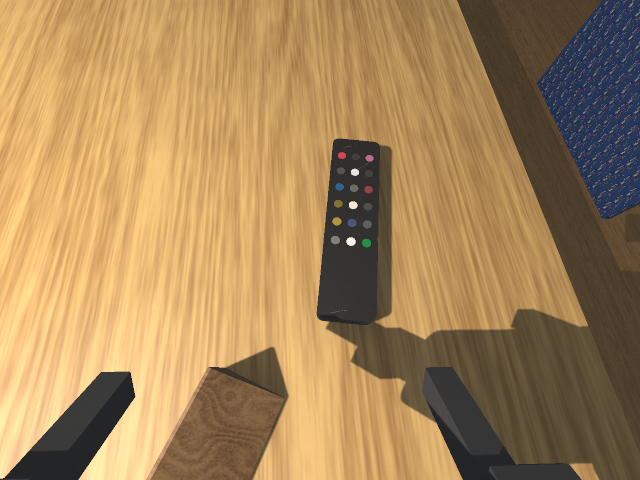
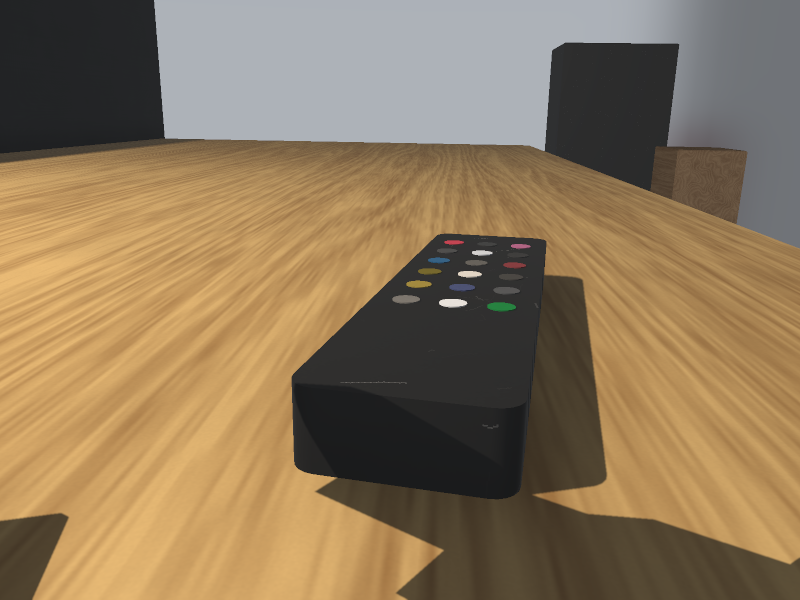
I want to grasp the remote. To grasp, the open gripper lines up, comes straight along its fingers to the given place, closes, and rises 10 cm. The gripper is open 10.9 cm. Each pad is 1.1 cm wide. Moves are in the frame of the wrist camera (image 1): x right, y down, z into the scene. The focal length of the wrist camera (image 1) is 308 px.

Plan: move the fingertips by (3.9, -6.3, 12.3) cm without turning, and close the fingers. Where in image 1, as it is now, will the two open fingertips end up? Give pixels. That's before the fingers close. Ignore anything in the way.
(280, 226) and (419, 227)

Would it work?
Yes
